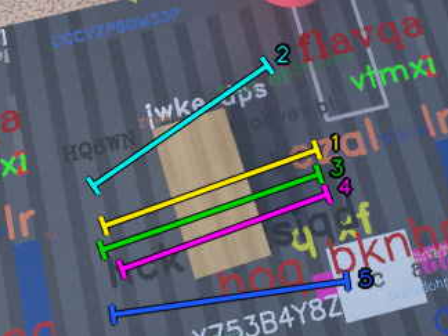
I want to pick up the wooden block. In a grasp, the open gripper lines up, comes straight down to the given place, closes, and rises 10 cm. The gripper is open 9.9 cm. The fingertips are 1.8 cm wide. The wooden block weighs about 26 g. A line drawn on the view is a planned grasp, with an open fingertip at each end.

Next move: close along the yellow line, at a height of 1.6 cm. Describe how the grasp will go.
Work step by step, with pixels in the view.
Open fingertips: (103, 226) and (316, 149)
Way in: clear.
The fingers overlap it by 0.4 cm from their tips.
Width at the pads: 3.3 cm
Once gripped, the pads press on it head-on.
Weight: about 26 g
Center of mass: (210, 192), 0.2 cm horizontally from the middle of where it's gripped
The pads can hold that.
Answer: It's held firmly, and lifts cleanly.
